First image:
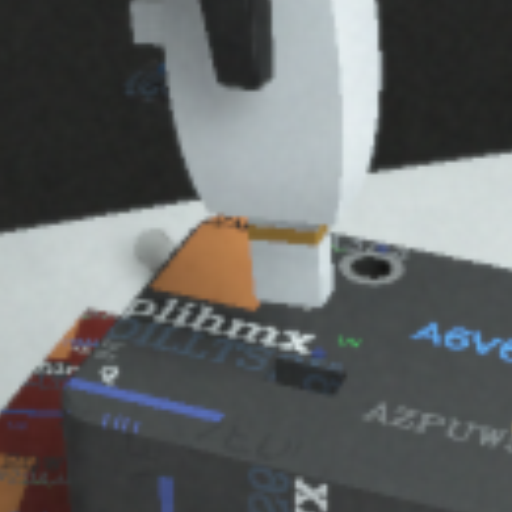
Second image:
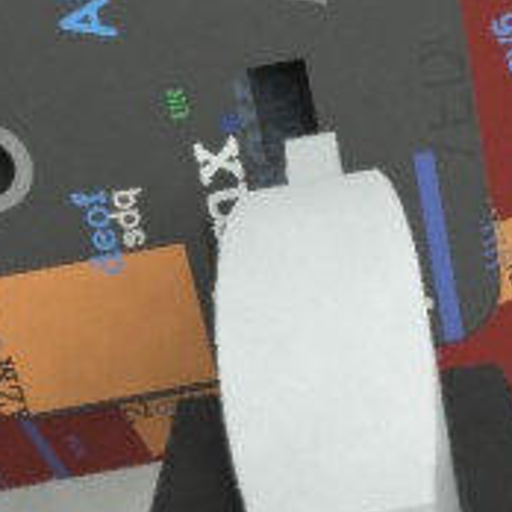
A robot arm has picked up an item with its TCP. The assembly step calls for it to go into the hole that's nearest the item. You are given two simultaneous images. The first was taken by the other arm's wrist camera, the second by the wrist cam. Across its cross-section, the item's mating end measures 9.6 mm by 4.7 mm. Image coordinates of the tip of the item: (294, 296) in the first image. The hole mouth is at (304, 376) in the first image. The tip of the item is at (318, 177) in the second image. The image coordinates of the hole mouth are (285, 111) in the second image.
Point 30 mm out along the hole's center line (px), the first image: (311, 190)
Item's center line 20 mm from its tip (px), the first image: (283, 161)
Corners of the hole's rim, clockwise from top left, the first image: (276, 357), (348, 373), (334, 396), (261, 380)
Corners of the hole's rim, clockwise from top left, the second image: (246, 68), (304, 57), (323, 154), (267, 164)
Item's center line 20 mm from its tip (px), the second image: (331, 300)
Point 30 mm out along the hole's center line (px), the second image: (296, 247)
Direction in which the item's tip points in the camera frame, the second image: [-0.07, -0.55, 0.83]
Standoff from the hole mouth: 14.7 mm
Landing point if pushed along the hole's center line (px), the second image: (311, 116)
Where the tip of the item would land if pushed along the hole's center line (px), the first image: (292, 384)
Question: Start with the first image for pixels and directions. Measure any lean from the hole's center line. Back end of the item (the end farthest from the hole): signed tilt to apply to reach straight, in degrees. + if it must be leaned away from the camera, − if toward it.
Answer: -3°
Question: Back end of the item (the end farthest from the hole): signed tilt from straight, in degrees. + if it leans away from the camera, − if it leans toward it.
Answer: 3°
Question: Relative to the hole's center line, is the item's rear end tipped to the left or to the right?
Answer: Left
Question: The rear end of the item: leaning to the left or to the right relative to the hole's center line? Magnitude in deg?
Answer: 6° left
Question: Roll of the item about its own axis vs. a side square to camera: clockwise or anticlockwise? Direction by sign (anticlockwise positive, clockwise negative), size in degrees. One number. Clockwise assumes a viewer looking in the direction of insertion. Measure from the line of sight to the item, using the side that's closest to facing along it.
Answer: -22
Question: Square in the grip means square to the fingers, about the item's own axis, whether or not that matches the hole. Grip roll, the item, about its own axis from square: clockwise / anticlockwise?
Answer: Anticlockwise
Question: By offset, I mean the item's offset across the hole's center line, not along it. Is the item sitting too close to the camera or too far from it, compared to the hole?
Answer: Too close
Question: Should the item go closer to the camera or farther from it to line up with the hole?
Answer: Farther
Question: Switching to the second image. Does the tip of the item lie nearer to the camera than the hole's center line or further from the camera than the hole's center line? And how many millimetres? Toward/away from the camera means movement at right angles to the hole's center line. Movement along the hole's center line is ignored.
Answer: 0.8 mm further
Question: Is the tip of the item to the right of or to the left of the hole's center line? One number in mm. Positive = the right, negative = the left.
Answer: +2.6
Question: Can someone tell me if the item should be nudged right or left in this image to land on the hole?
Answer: It should be nudged left.
